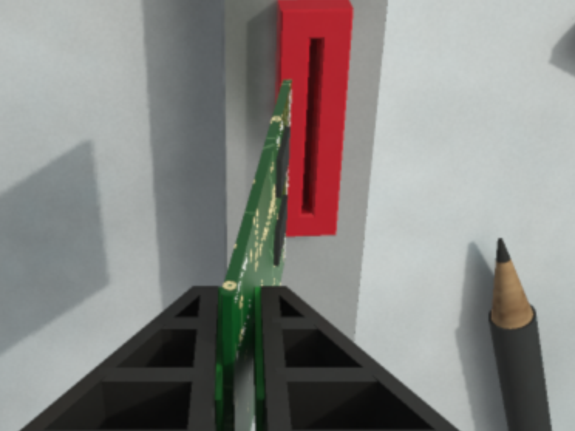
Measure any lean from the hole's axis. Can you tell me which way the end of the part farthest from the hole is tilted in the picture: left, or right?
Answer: Left
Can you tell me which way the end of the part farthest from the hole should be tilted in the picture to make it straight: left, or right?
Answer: Right
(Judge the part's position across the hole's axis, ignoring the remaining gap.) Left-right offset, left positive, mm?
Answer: 7.3 mm
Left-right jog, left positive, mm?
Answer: -7.3 mm
